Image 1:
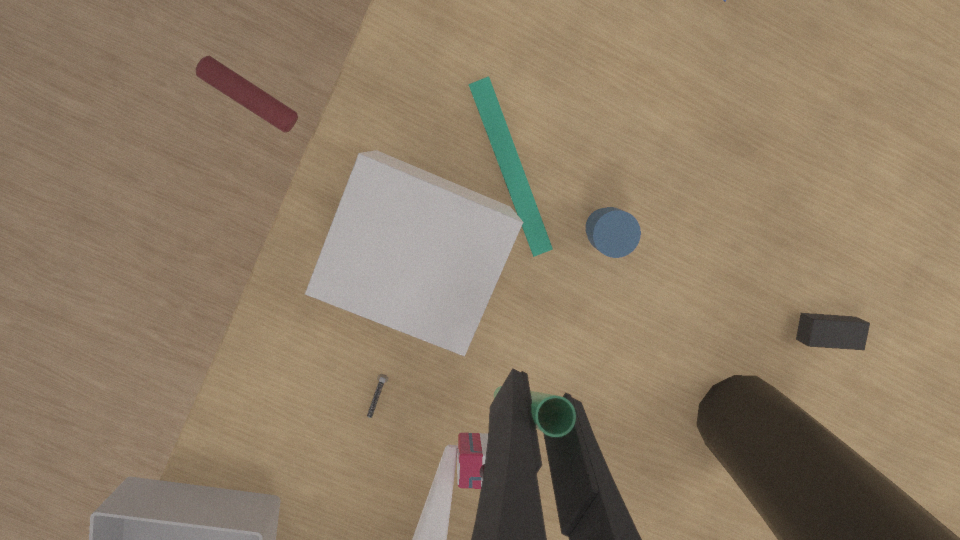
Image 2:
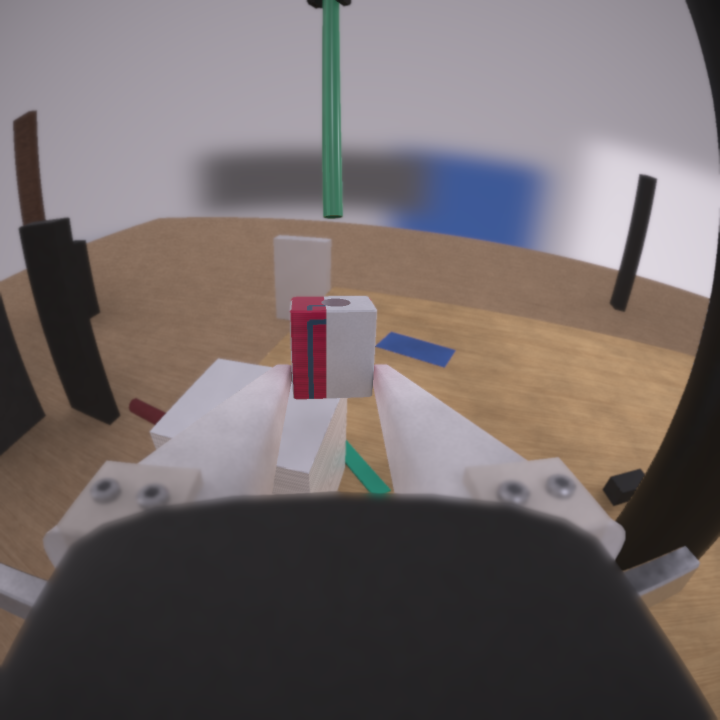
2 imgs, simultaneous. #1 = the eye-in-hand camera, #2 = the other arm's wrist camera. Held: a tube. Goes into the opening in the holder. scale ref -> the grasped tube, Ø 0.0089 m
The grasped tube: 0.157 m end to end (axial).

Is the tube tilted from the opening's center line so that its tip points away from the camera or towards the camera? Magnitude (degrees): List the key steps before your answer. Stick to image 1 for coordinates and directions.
Tip at [503, 395]
50 mm back along its center line: [512, 399]
If it were straight, that would be at [514, 432]
The difference has a component of 31.6 px towards the camera
At about 2.56 px/mm, that's 31.6 / 2.56 = 12.3 mm
Its tail end leans asin(12.3 / 50) = 14° that way, so its tip points away from the camera
Answer: away, 14°
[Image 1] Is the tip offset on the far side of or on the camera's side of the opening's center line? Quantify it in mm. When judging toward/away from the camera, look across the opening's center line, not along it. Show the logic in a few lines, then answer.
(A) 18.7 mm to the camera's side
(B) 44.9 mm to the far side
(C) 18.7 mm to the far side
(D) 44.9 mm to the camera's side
Image 1: tip at [503, 395], opening at [489, 471]
Image 2: tip at [333, 217], opening at [336, 302]
Let g be the gap along the axis, d the offset away from image 1's camera, and s the offset to the right in image 1
s ≈ 14.4 mm
In image 1 it looks -31.8 mm out along the axis: 0.39 g + 0.92 d - 0.05 s = -31.8
In image 2 it looks 38.2 mm out along the axis: 0.96 g - 0.26 d + 0.1 s = 38.2
Solving: g = 26.1 mm, d = -44.9 mm
Answer: D
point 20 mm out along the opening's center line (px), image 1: [492, 488]
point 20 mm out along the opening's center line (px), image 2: [337, 243]
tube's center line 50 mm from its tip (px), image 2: [331, 116]
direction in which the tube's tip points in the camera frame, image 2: [0.03, 0.98, 0.18]
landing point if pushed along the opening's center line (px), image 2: [331, 274]
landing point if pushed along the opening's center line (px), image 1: [498, 380]
